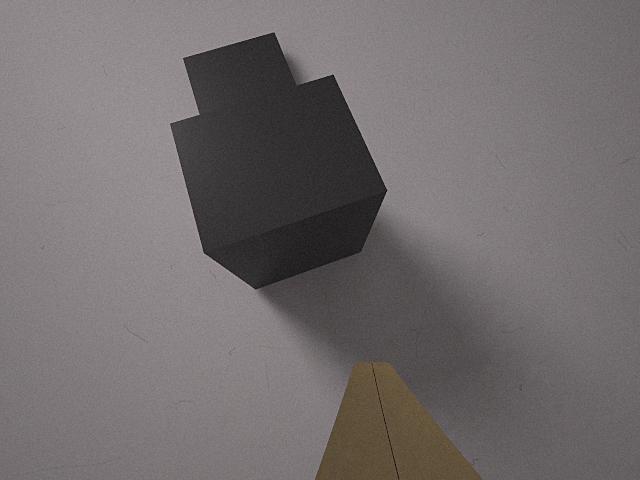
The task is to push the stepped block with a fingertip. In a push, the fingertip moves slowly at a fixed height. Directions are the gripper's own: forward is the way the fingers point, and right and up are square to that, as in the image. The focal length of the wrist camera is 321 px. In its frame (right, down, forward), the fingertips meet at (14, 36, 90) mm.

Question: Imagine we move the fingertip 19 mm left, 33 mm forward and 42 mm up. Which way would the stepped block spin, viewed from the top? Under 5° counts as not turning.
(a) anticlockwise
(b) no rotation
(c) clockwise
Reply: b
